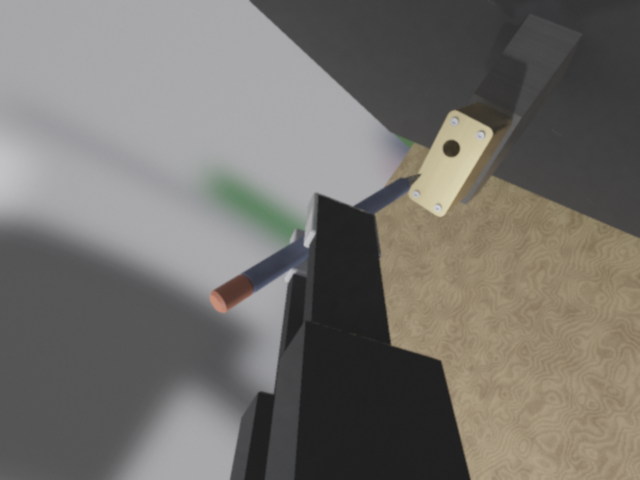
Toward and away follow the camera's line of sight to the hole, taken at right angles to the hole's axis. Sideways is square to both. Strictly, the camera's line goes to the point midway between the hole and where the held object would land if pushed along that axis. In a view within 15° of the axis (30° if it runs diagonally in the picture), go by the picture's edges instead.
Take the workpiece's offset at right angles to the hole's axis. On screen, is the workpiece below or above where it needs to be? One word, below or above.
below

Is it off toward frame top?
No

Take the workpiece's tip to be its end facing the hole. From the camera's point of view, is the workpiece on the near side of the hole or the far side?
The near side.

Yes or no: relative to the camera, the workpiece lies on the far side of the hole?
No

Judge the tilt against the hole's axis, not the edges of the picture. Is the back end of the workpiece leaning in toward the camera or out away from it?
away

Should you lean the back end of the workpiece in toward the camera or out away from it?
toward
